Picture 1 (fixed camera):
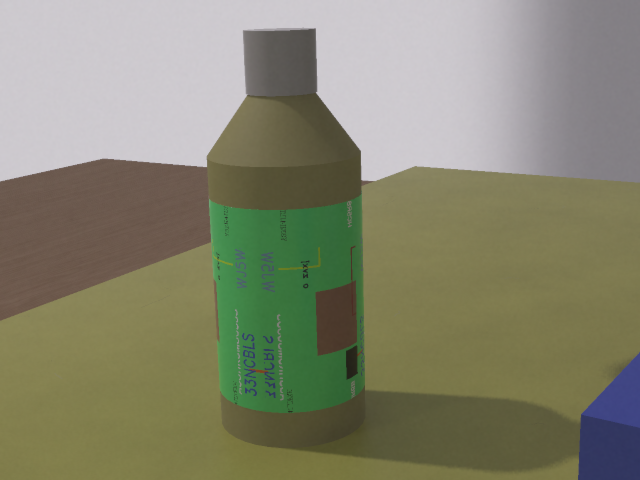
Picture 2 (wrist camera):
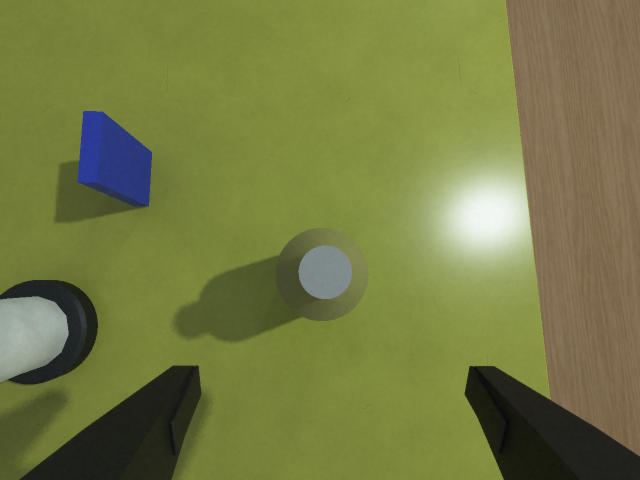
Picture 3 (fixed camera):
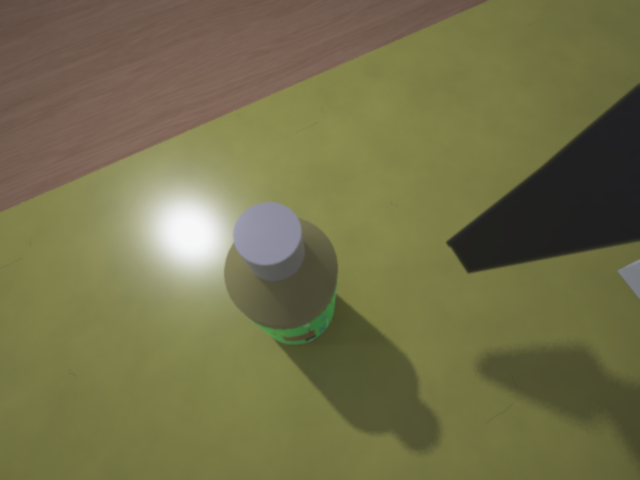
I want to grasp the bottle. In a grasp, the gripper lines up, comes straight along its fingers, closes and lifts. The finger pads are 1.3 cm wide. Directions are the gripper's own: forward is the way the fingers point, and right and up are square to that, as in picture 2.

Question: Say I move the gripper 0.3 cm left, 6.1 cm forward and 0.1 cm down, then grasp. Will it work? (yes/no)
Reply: no

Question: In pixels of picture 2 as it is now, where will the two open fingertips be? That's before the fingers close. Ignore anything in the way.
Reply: [228, 299] and [413, 301]

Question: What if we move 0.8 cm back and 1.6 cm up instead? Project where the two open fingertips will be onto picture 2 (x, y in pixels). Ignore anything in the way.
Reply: [189, 354] and [483, 355]

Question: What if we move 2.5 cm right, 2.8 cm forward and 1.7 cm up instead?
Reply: [276, 300] and [503, 302]

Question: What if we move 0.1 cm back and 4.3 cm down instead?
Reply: [209, 471] and [450, 469]

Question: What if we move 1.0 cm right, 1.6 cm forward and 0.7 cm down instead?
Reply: [237, 367] and [472, 367]
